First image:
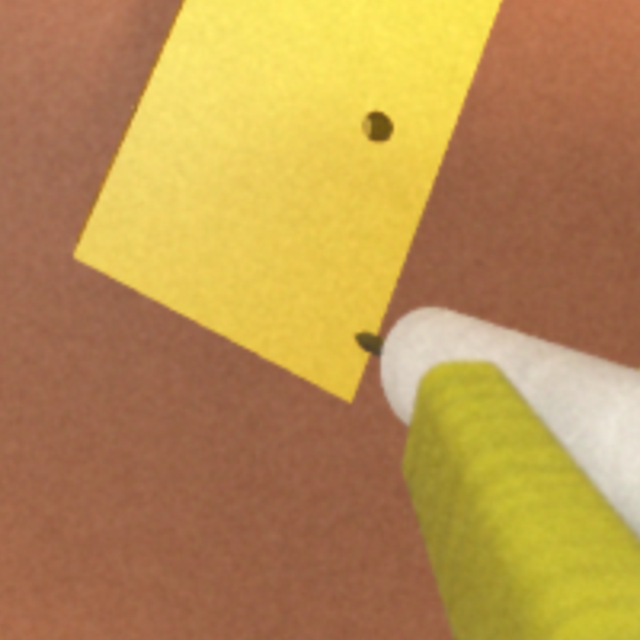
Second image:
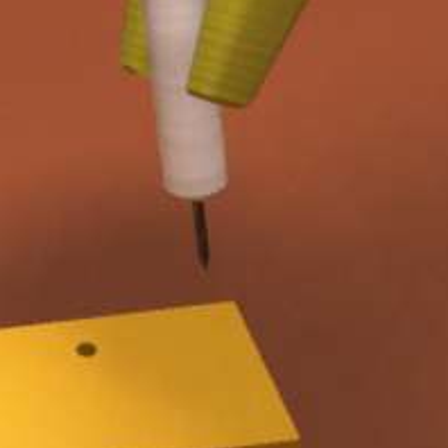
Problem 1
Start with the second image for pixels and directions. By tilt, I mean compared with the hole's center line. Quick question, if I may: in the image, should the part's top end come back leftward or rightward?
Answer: It should come back 8.2° rightward.

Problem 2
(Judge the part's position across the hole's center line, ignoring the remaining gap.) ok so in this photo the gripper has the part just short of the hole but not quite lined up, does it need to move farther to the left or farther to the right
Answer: farther to the left

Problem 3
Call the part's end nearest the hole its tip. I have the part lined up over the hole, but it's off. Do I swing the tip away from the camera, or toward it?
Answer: Away from the camera.

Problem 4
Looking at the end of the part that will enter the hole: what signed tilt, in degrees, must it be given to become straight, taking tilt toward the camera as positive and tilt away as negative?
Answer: -7.8°

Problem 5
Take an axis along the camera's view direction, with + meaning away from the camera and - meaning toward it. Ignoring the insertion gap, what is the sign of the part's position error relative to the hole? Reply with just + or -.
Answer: +

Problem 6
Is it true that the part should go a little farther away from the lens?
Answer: No
